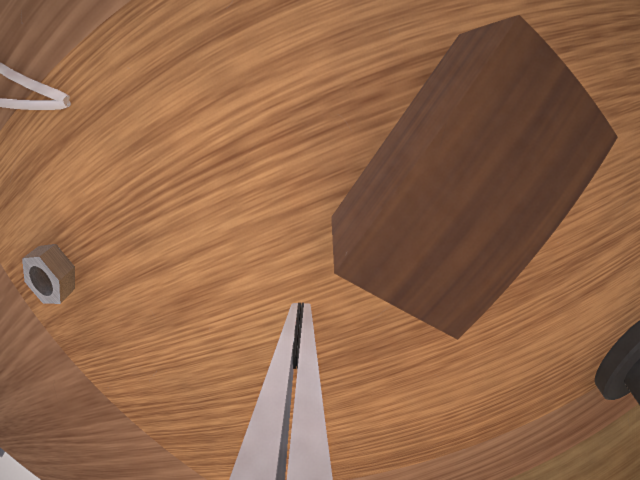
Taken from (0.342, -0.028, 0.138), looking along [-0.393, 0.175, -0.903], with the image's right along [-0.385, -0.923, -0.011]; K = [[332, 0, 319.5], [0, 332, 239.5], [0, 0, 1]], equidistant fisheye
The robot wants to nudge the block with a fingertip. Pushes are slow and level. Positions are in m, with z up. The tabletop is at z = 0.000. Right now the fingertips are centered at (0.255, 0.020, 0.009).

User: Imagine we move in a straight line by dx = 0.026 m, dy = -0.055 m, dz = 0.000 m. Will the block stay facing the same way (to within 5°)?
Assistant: Yes.
